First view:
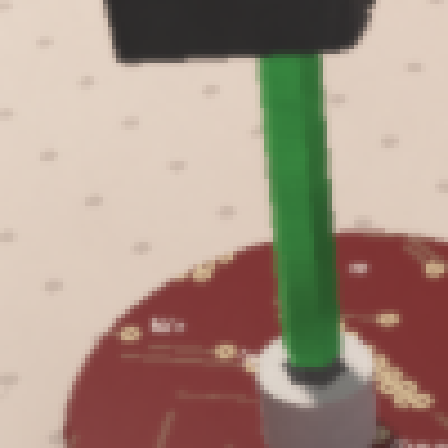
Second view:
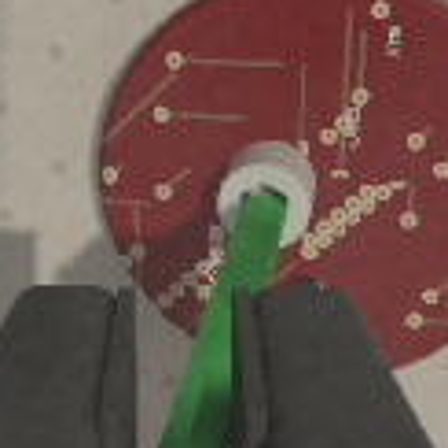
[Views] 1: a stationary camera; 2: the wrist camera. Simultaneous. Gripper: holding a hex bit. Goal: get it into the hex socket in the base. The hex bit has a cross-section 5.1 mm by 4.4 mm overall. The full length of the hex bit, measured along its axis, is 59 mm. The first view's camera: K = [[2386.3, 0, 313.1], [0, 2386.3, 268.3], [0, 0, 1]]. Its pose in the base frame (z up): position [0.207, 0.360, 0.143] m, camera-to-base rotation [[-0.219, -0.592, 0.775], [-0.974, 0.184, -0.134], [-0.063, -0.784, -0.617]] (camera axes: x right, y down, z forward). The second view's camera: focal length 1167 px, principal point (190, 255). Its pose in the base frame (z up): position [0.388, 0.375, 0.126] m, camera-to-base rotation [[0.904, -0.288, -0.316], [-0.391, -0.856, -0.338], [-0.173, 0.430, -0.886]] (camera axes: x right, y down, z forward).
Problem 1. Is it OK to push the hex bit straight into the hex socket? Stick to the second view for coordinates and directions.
Yes. It's lined up and straight, so guide it straight in.
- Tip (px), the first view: (313, 352)
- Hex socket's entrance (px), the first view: (314, 366)
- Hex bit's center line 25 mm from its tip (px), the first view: (292, 105)
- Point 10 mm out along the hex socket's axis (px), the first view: (307, 273)
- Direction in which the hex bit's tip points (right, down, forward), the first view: [0.06, 0.78, 0.62]
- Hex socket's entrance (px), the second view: (263, 207)
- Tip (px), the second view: (263, 212)
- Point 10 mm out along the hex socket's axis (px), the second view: (251, 248)
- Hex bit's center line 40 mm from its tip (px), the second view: (199, 429)
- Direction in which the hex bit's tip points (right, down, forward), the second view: [0.17, -0.43, 0.89]
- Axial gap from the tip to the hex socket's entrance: 1.4 mm
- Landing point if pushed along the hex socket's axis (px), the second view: (265, 207)
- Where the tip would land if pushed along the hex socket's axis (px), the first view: (314, 365)
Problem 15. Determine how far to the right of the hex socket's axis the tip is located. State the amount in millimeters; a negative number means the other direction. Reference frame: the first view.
0.0
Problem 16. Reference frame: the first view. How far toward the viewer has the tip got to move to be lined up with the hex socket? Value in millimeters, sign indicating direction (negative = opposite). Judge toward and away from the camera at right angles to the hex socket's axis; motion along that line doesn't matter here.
+0.2
